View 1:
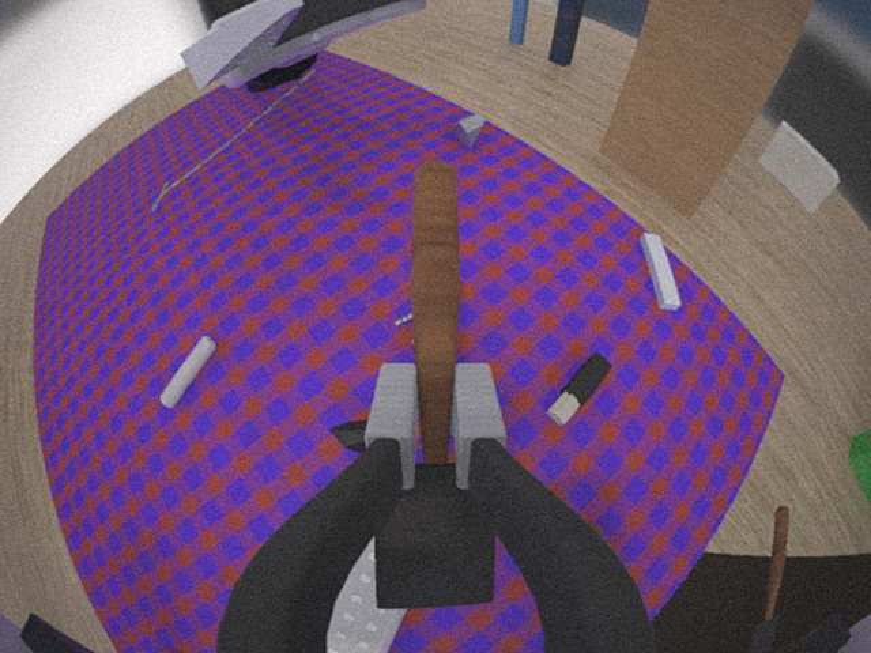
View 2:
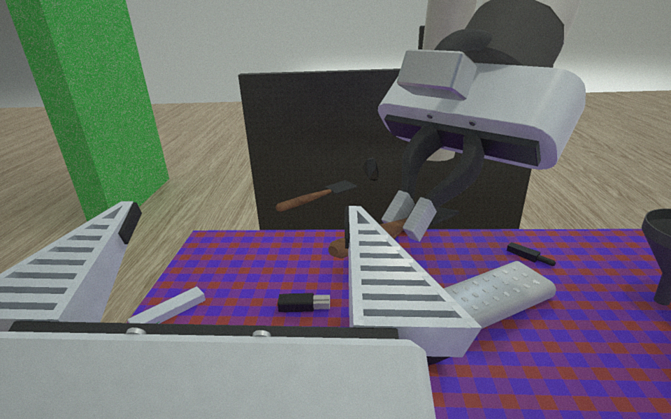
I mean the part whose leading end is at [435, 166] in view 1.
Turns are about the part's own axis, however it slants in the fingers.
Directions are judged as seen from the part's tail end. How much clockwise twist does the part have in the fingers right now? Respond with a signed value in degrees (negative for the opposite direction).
8
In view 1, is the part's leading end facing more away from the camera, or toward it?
Away
